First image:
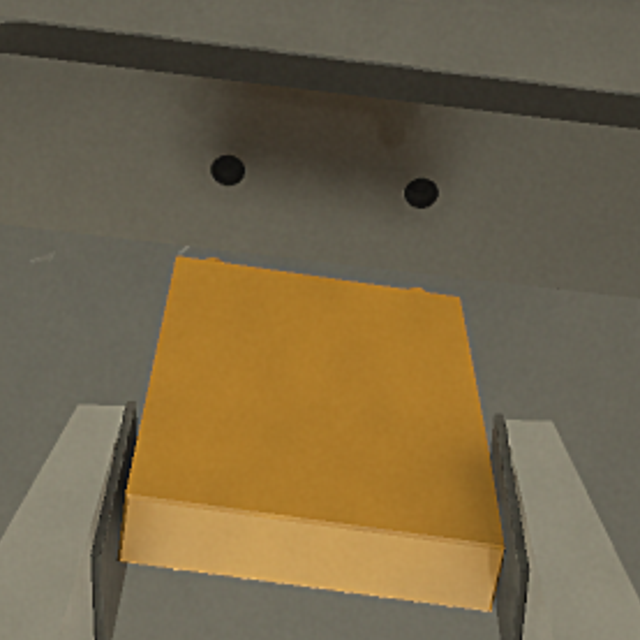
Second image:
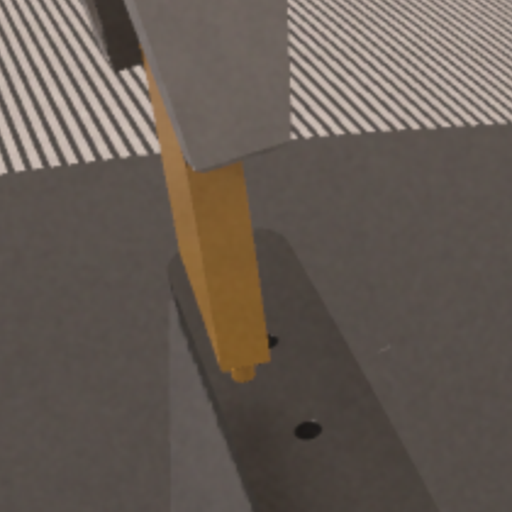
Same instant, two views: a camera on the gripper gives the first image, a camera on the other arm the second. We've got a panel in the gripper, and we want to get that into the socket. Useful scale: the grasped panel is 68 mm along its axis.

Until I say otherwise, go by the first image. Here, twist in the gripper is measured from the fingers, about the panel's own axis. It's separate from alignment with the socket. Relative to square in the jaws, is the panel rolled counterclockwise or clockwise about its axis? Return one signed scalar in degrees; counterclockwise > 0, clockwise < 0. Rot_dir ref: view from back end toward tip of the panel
-7

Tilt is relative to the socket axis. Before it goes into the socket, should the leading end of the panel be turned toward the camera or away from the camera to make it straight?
toward

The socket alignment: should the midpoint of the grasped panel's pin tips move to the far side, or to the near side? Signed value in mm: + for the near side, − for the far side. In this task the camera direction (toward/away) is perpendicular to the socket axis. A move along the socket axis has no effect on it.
9.2

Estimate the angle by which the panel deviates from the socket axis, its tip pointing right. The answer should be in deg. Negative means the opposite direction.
-1

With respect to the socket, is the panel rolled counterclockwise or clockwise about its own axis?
Clockwise

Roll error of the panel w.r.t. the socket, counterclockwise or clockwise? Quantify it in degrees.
Clockwise, 2 degrees

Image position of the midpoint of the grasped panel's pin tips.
[314, 283]

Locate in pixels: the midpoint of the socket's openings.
[324, 182]

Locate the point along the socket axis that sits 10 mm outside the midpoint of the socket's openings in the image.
[323, 210]

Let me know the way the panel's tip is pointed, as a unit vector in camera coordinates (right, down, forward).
[0.01, -0.37, 0.93]

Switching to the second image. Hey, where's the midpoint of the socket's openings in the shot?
[285, 383]

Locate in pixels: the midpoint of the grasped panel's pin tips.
[226, 330]

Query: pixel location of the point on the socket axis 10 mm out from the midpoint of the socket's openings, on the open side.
[278, 344]

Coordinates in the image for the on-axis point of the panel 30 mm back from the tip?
[204, 196]

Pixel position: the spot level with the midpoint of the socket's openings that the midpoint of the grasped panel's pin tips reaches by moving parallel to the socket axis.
[241, 395]

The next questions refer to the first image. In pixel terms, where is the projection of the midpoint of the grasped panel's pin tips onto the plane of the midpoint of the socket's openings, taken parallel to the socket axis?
[316, 233]

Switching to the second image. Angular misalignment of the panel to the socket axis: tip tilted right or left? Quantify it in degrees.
Left, 3 degrees

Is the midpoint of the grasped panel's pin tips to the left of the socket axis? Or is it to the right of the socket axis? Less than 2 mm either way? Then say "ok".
Left

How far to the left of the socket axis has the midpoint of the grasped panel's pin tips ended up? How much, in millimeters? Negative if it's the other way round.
9.2
